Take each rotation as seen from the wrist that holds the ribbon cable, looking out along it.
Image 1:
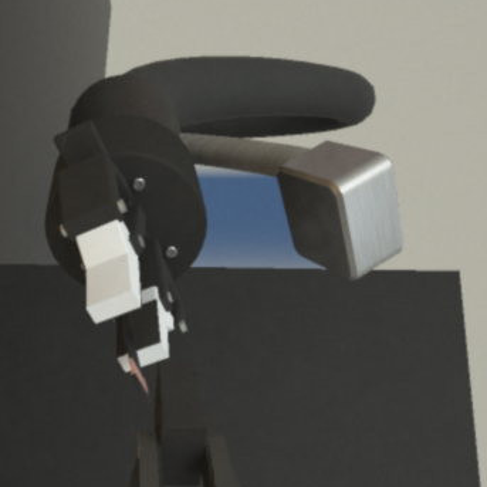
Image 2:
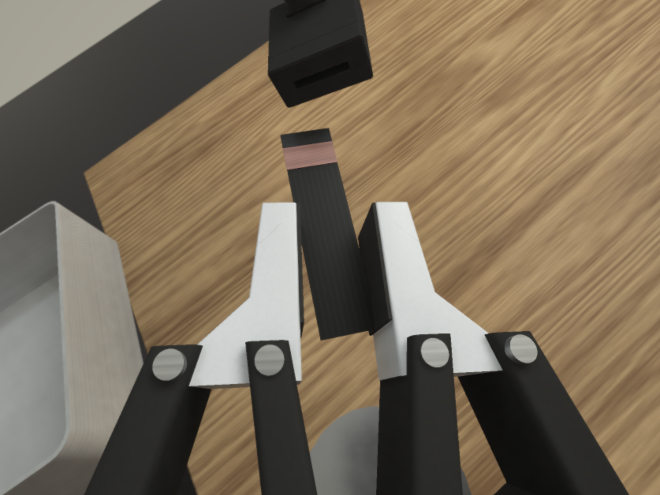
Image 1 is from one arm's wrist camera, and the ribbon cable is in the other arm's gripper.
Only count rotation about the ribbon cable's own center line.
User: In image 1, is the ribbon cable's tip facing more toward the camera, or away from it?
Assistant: toward
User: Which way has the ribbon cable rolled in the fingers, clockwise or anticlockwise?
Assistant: anticlockwise
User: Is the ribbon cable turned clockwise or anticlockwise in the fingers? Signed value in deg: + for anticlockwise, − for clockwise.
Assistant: 2
